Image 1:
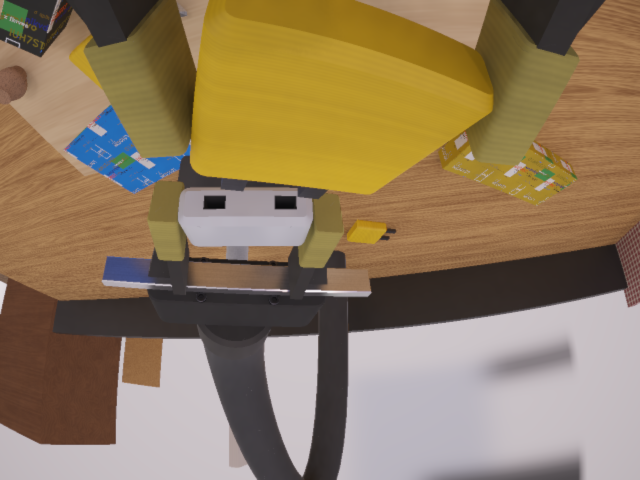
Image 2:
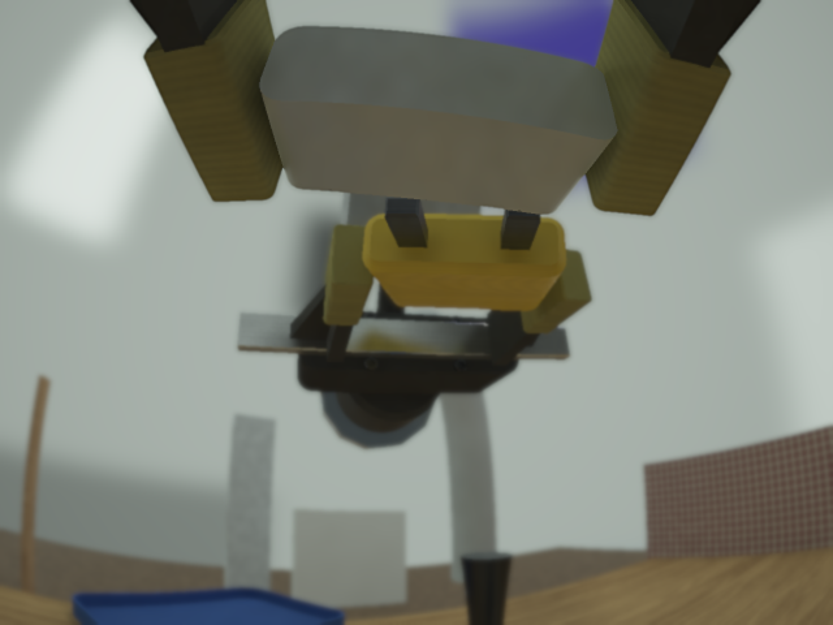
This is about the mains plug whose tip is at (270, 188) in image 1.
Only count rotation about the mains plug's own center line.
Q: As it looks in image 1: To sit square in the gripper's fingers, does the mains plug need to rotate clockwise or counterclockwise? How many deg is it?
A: Clockwise, 2.9°
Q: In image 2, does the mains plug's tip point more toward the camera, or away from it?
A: Toward
